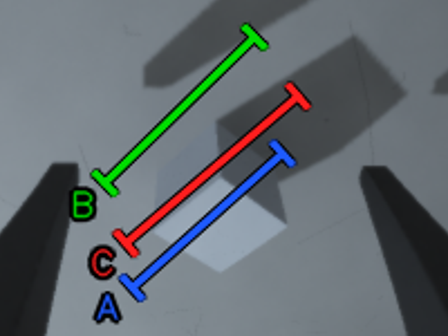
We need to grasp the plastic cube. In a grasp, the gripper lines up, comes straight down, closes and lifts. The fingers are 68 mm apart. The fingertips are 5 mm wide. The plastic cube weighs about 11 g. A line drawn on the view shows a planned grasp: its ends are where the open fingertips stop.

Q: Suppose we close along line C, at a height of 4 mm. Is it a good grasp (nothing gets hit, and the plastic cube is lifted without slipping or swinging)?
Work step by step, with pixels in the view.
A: Open fingertips: (125, 243) and (297, 96)
Way in: clear.
The fingers overlap it by 19 mm from their tips.
Width at the pads: 22 mm
Once gripped, the pads press on it head-on.
Weight: about 11 g
Center of mass: (218, 198), 3 mm horizontally from the middle of where it's gripped
The pads can hold that.
Answer: Yes
